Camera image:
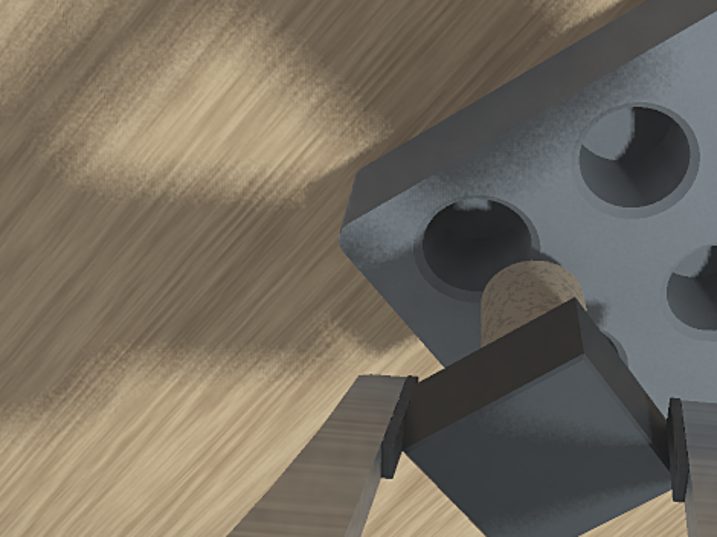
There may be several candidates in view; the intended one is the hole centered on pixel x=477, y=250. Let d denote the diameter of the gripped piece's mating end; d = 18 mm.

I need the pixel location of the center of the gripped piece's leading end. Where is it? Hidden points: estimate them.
[532, 297]
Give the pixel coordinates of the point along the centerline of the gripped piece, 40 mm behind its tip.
[546, 457]
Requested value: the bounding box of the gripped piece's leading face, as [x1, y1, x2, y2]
[492, 264, 571, 330]
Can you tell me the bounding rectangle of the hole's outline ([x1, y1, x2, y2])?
[422, 202, 531, 295]
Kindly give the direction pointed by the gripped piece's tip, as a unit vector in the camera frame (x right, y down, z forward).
[-0.12, -0.50, 0.86]
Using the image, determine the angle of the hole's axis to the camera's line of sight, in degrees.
31°
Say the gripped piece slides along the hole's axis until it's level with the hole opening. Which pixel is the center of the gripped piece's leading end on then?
[531, 288]
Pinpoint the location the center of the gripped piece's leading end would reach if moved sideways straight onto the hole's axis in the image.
[477, 259]
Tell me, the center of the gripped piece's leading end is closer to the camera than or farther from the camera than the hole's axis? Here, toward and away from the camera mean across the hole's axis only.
Farther
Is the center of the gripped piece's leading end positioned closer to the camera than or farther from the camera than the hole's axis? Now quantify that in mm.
Farther, 8.1 mm
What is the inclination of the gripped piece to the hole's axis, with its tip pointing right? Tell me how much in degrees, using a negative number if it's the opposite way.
-1
